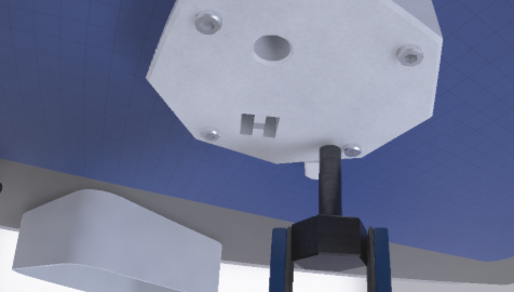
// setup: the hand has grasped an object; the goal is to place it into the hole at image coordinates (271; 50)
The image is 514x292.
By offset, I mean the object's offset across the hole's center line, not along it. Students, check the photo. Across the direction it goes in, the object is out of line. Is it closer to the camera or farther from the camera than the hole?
Farther
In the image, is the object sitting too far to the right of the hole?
Yes
